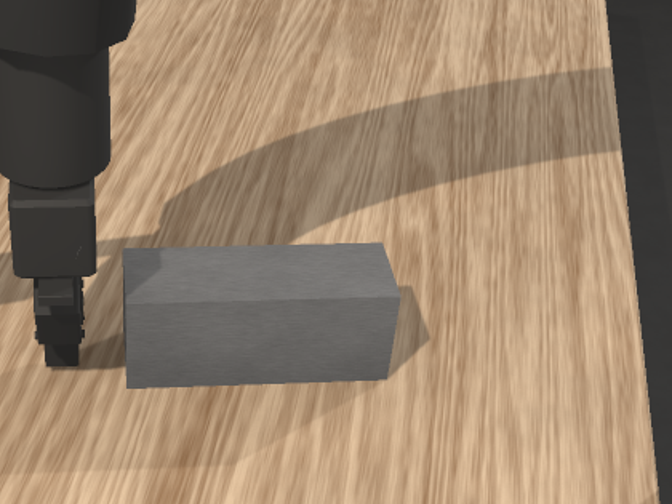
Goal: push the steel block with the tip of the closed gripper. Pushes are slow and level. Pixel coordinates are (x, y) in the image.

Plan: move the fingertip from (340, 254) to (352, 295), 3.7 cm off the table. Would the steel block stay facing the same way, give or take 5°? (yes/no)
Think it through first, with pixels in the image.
In the image, it goes mostly down.
The center of mass is at (256, 314). Projected to the push's height, it's at (257, 302).
The push's line passes right of the center of mass.
Pushing down, right of the center of mass, turns it clockwise.
Answer: no
